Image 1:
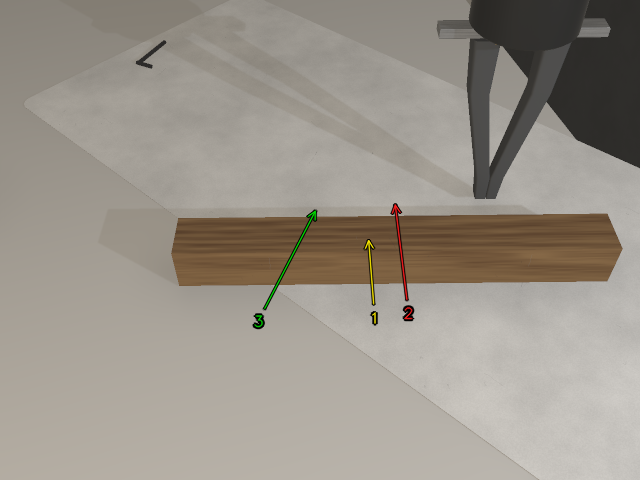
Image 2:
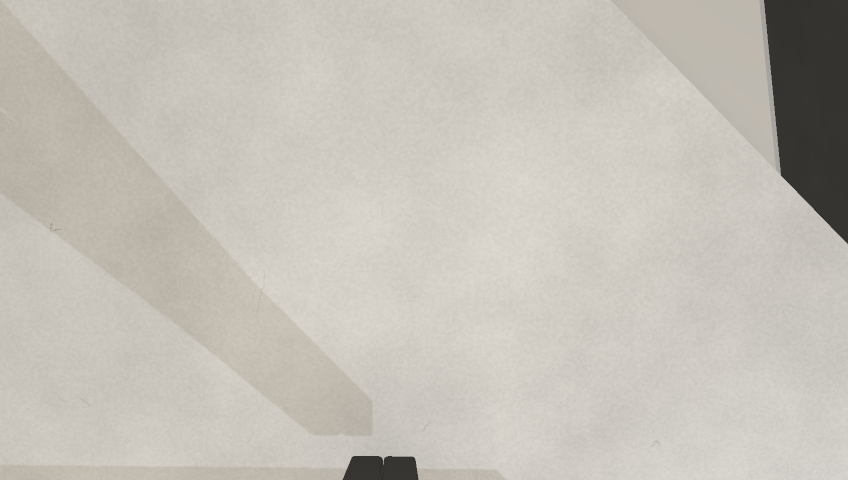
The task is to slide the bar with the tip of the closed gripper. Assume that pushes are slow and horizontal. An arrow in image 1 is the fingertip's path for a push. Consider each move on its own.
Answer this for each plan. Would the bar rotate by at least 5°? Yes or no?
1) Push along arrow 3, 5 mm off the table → Yes
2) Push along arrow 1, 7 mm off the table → Yes
